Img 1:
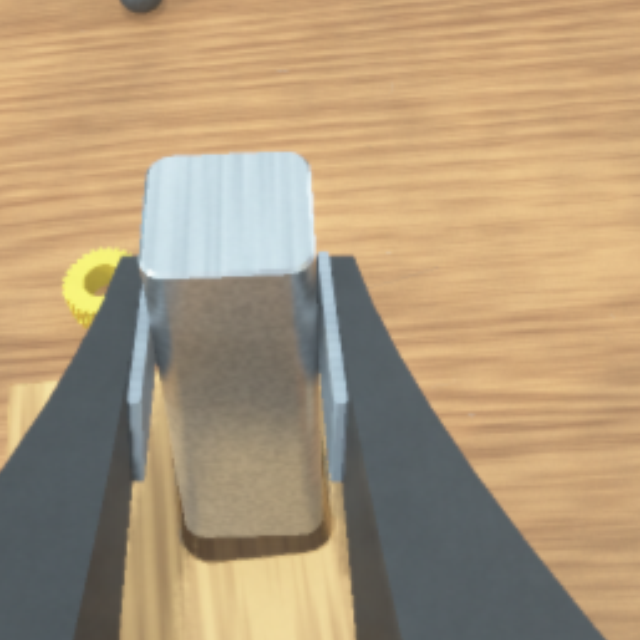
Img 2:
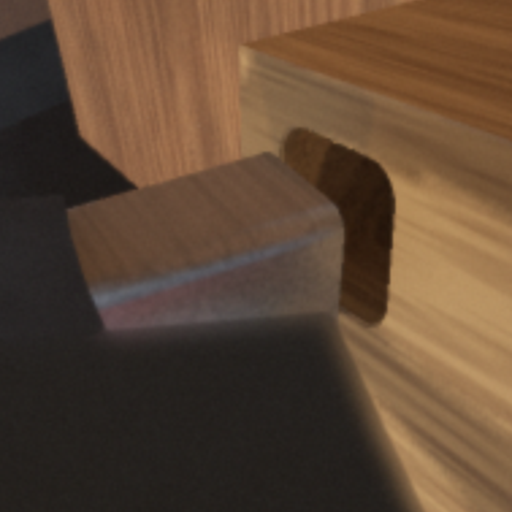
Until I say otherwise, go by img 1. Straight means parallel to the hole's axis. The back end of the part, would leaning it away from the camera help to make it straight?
No
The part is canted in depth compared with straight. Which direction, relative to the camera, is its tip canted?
Toward the camera
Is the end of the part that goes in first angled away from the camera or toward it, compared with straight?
toward
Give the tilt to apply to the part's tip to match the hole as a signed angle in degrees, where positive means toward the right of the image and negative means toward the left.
-2.8°
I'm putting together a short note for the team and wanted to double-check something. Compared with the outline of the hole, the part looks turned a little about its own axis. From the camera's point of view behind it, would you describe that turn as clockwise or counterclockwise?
Clockwise
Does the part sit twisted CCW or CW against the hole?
It sits twisted 5.7° CW.
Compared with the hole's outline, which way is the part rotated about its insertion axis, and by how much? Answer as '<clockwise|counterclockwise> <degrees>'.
clockwise 5.7
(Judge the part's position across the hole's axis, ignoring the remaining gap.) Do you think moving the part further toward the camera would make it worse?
Yes
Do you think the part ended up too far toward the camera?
Yes
